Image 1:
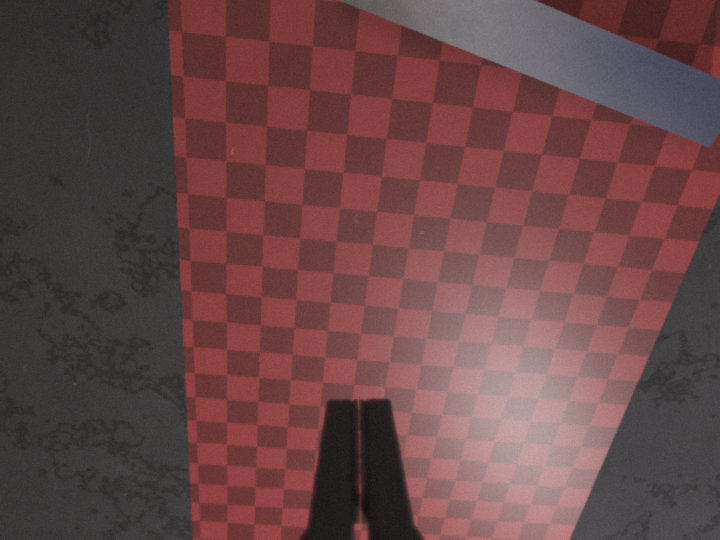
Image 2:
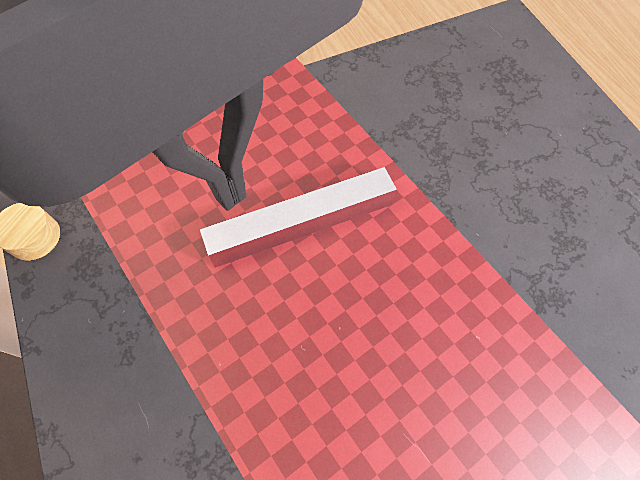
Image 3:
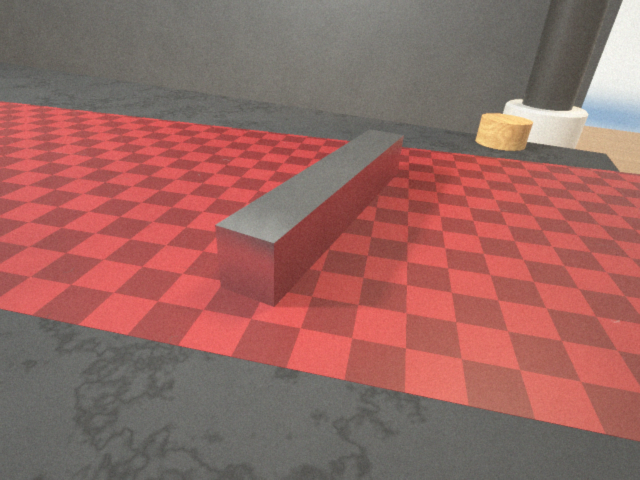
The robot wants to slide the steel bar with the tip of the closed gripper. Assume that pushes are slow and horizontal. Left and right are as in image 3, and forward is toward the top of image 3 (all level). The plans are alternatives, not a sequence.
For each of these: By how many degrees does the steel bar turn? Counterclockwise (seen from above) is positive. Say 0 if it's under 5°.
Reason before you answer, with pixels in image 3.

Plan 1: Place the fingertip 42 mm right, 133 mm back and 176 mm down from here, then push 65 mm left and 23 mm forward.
Center of mass: (336, 190)
Path: (356, 239) to (218, 209)
Looking along the push, its line passes 48 mm left of the center of mass.
Pushing on the left turns it clockwise.
Answer: -32

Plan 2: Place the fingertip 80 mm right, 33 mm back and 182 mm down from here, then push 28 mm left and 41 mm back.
Center of mass: (336, 190)
Path: (400, 175) to (365, 198)
Looking along the push, its line passes 12 mm left of the center of mass.
The fingertip meets that side 82° from head-on, so it slides along it, and the force ends up near the center of mass.
Answer: 0

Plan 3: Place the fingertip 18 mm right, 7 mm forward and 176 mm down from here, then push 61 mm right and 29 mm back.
Center of mass: (336, 190)
Path: (310, 145) to (397, 162)
Looking along the push, its line passes 71 mm left of the center of mass.
Pushing on the left turns it clockwise.
Answer: -18
